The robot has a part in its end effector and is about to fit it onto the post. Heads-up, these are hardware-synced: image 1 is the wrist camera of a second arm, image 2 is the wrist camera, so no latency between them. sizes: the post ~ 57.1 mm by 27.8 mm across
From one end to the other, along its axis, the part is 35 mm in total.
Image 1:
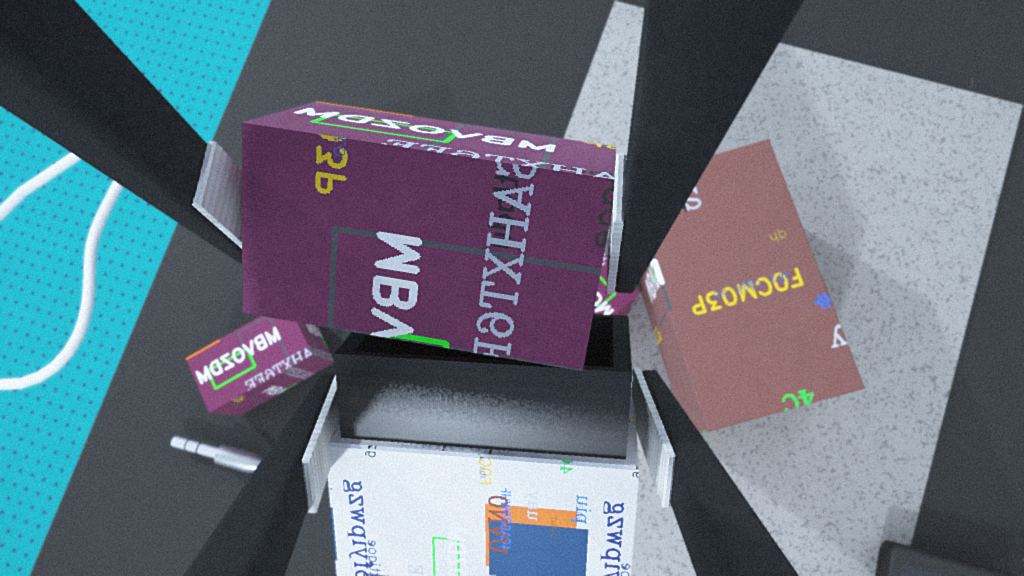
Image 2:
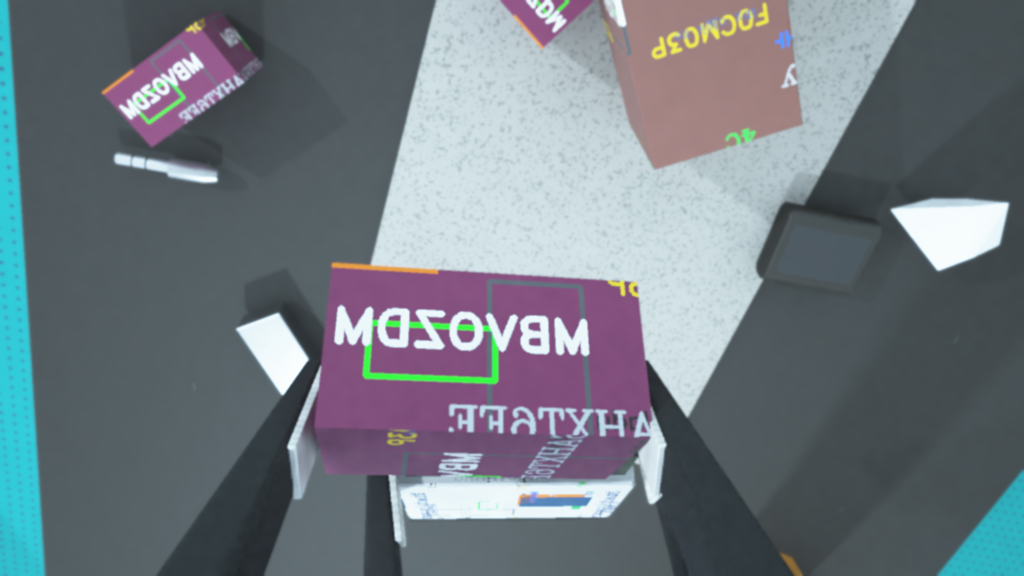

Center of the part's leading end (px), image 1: [430, 308]
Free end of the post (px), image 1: [490, 333]
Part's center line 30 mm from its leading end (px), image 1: [444, 161]
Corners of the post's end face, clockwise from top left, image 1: [376, 301], [628, 315], [632, 372], [333, 353]
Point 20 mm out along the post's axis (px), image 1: [490, 240]
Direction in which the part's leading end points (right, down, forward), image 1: [-0.13, 0.93, 0.36]
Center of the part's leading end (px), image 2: [470, 405]
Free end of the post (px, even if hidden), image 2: [518, 401]
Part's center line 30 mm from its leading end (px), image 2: [486, 357]
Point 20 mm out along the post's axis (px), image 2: [522, 371]
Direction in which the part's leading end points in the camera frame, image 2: [-0.16, 0.46, 0.87]
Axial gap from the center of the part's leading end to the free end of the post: 6.2 mm
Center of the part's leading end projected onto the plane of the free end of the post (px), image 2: [470, 413]
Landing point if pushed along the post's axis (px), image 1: [431, 336]
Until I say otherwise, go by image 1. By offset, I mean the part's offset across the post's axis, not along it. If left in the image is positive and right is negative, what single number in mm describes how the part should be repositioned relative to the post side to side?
-12.1 mm
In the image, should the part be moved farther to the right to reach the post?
Yes
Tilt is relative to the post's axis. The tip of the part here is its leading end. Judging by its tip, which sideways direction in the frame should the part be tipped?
Right
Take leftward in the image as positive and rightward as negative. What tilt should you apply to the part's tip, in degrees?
-6.8°
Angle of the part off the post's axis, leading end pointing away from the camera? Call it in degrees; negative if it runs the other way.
1.2
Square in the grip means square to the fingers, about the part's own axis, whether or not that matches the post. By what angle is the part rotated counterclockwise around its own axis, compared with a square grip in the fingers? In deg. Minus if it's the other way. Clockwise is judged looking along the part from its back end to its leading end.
0.0
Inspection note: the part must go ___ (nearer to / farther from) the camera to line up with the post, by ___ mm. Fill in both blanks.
Farther from, 0.9 mm
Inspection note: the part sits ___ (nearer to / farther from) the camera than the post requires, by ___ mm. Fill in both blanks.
Nearer to, 0.9 mm
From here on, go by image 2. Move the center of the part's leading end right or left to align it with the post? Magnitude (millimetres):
Right, 11.5 mm
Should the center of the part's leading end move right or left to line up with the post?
Right
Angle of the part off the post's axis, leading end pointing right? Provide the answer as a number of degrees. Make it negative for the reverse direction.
-6.8
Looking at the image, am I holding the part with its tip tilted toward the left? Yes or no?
Yes
